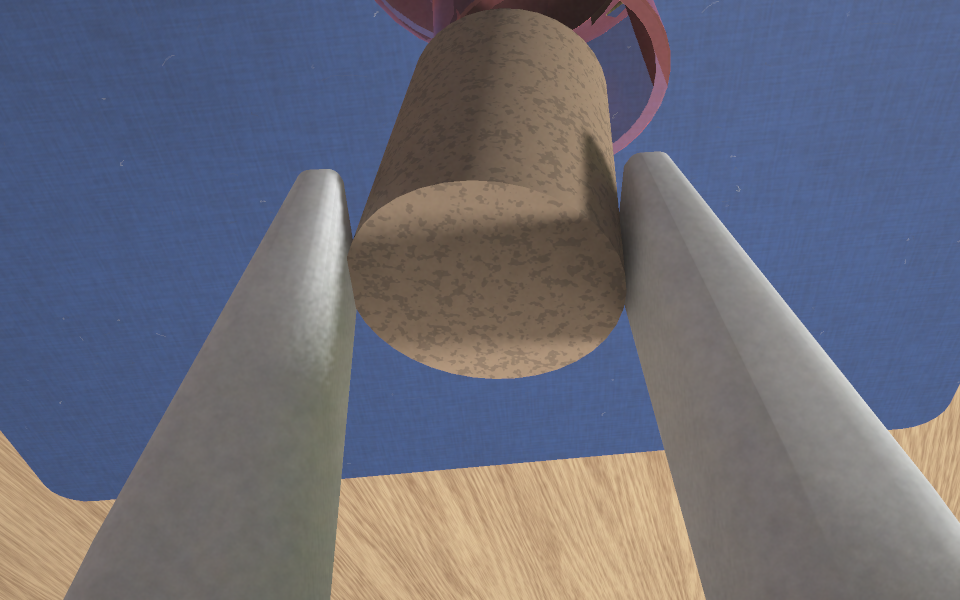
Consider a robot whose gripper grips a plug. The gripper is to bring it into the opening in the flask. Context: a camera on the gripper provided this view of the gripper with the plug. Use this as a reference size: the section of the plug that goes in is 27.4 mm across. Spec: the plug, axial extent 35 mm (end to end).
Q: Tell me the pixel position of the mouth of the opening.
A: [553, 82]
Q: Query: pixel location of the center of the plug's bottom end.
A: [508, 99]
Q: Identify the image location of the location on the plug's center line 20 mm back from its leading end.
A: [496, 197]
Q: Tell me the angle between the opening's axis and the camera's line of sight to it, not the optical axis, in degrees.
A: 32.9
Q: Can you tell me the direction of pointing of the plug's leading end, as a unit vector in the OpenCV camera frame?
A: [0.09, -0.72, 0.69]
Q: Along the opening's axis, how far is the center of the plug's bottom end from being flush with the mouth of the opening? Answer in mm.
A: 6.2 mm
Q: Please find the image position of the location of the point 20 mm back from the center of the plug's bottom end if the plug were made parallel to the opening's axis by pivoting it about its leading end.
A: [521, 195]
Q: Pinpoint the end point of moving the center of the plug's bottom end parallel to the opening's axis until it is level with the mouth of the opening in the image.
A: [505, 73]
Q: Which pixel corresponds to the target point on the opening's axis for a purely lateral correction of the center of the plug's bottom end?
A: [558, 108]
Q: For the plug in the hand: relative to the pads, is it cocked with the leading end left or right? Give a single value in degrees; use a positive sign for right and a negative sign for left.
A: +8.4
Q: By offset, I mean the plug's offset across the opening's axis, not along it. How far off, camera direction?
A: 2.9 mm too close to the camera.
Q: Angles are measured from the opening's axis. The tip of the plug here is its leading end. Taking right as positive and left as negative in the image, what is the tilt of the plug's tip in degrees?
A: 8.4°
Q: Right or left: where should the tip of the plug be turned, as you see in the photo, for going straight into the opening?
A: left
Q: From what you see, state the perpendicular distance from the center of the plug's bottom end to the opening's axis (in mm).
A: 6.9
